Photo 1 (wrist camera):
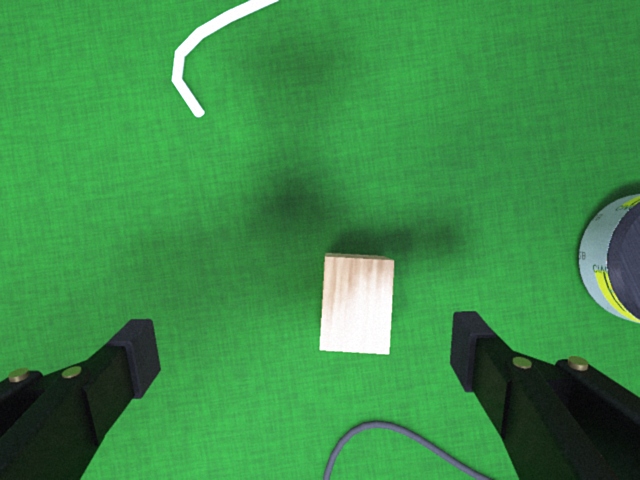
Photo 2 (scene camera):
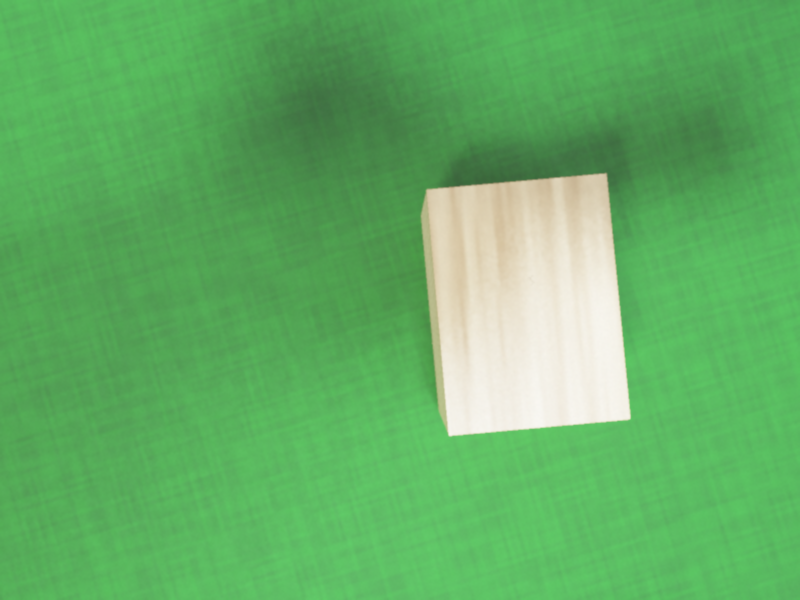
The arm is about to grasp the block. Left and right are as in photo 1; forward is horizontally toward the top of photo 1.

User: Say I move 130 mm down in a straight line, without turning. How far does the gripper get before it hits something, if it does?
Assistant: About 120 mm
